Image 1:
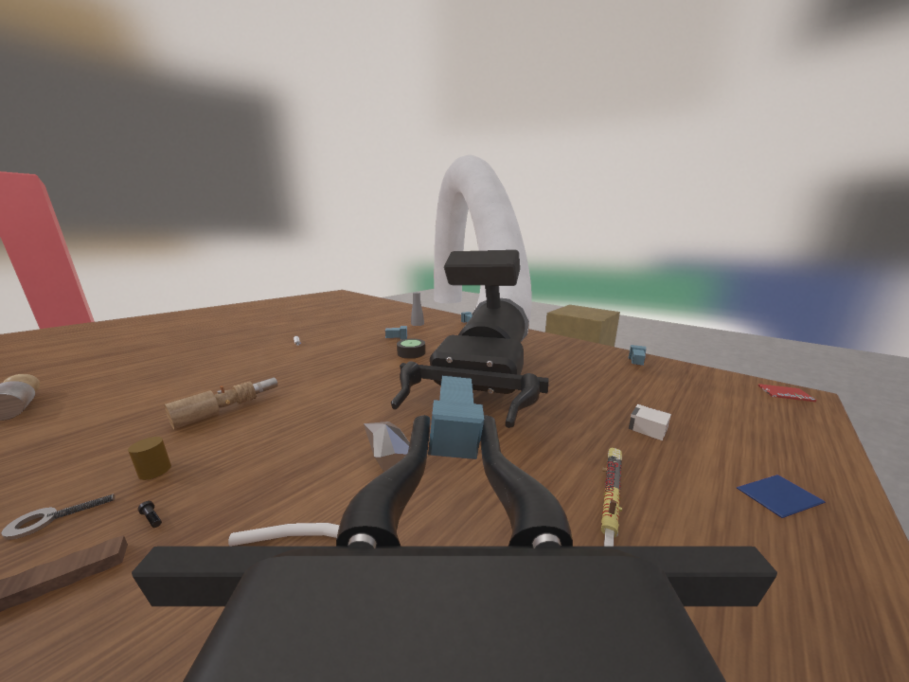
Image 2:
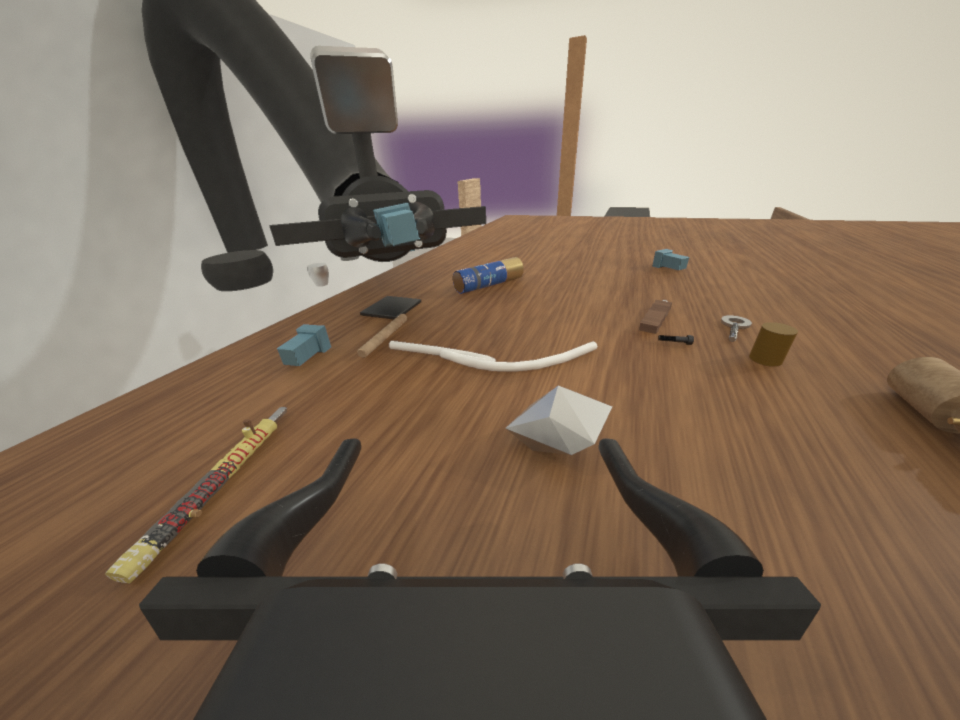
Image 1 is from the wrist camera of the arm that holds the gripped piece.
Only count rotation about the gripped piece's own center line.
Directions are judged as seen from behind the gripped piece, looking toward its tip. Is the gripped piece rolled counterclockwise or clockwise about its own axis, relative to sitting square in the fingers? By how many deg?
Clockwise, 7°
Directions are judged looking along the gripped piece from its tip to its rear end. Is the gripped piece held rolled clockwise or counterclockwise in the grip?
Counterclockwise
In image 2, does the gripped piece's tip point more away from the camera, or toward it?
Toward
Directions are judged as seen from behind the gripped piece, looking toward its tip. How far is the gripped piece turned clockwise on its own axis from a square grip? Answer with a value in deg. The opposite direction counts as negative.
7
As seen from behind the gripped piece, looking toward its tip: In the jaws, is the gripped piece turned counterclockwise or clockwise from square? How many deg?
Clockwise, 7°
